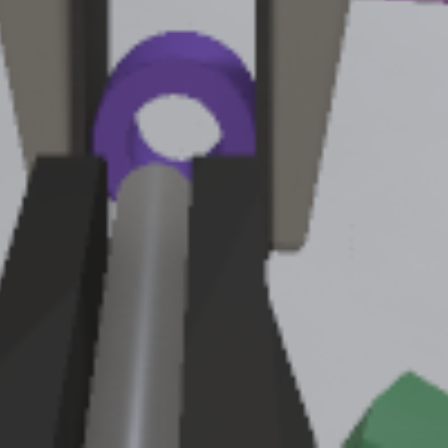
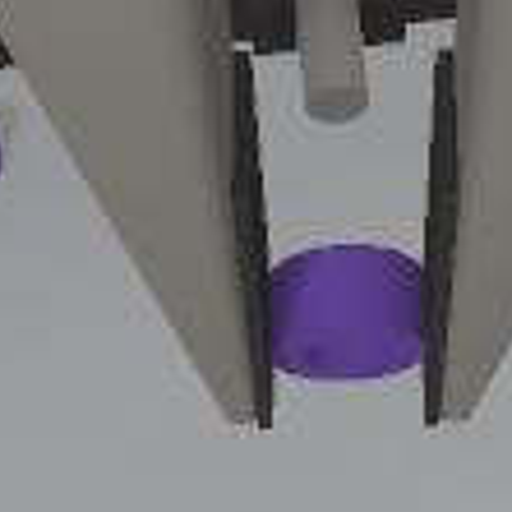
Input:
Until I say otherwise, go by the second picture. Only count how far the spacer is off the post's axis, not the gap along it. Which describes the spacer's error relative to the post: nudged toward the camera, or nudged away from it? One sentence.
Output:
It's nudged away from the camera.
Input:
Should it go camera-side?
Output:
Yes.
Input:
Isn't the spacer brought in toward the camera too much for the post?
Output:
No
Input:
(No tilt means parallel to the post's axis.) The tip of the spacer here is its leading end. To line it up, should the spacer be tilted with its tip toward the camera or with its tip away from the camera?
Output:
Tilt it 4.9° with its tip away from the camera.
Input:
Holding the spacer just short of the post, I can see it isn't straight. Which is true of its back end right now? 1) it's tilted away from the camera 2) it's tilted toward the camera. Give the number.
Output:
1
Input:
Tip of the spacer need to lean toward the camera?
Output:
No
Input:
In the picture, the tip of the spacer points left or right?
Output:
right
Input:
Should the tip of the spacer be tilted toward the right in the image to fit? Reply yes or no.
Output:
no
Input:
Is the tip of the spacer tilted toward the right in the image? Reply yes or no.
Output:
yes
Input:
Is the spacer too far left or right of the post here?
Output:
left
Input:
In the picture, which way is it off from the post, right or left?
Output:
left
